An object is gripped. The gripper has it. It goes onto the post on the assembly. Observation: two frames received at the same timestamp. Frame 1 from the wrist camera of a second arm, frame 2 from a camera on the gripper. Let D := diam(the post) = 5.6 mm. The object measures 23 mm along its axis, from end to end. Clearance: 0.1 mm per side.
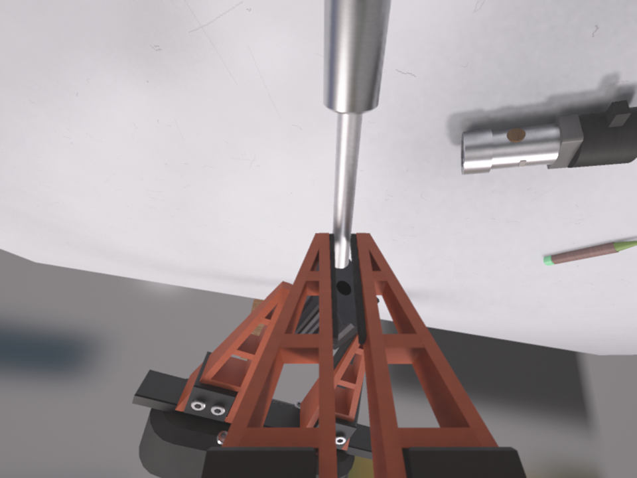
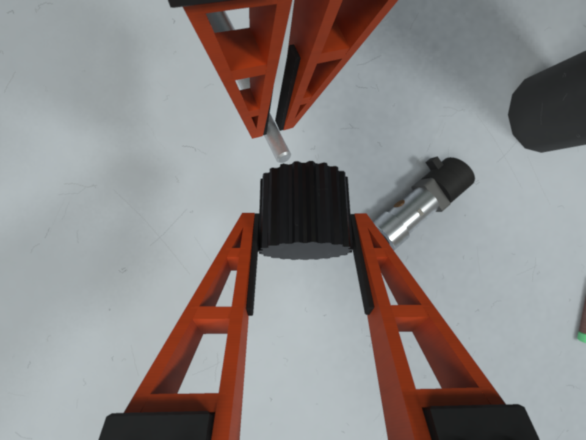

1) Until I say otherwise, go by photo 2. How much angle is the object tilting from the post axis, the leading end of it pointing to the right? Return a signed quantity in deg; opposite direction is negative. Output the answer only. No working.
+24
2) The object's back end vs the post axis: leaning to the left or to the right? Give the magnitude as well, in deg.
24 deg left
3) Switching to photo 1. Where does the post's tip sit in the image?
(339, 263)
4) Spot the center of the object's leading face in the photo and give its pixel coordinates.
(343, 287)
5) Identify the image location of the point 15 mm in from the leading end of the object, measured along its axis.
(326, 307)
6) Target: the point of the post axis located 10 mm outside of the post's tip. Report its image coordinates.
(338, 283)
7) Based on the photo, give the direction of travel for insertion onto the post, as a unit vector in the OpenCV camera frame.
[0.00, -0.74, -0.67]
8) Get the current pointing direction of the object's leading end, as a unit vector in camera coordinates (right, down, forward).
[0.39, -0.61, -0.68]
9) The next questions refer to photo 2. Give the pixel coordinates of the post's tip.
(284, 158)
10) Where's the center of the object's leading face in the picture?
(303, 182)
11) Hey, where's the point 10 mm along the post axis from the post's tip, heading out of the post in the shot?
(296, 182)
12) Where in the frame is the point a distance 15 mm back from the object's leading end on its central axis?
(304, 226)
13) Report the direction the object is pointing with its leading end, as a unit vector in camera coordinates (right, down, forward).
[-0.01, -0.96, 0.29]
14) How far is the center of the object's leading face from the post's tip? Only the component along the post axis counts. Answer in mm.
11 mm
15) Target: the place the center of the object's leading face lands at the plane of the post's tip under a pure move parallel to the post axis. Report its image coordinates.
(289, 155)
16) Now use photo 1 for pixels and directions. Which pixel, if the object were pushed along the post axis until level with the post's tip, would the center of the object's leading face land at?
(345, 265)
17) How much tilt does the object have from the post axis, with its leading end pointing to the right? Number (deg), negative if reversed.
+24
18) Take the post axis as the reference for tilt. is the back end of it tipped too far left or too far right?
left
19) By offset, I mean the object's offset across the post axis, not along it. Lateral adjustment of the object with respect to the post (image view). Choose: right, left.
Left
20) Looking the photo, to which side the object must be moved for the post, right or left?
Left
